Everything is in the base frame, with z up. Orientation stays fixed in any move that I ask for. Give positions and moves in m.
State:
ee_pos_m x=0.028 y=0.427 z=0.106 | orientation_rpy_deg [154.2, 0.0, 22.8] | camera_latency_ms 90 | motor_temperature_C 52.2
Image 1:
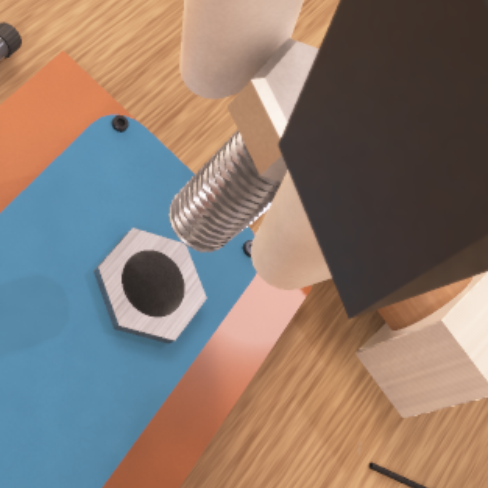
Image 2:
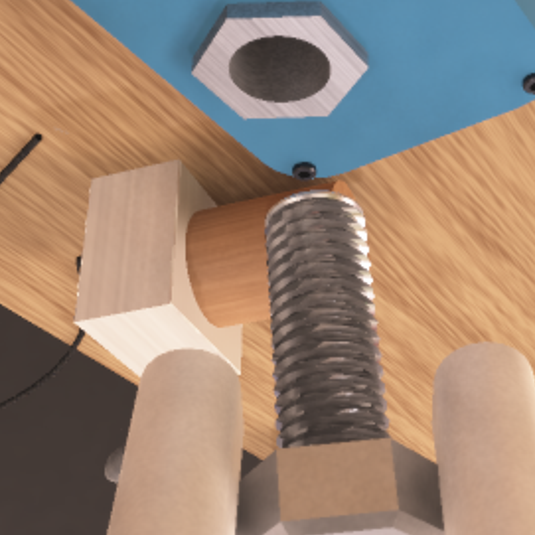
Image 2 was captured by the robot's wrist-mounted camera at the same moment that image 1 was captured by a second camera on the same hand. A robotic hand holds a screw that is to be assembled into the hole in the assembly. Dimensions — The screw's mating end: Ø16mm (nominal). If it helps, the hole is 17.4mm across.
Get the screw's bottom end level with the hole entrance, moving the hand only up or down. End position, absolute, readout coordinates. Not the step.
x=0.028 y=0.427 z=0.076
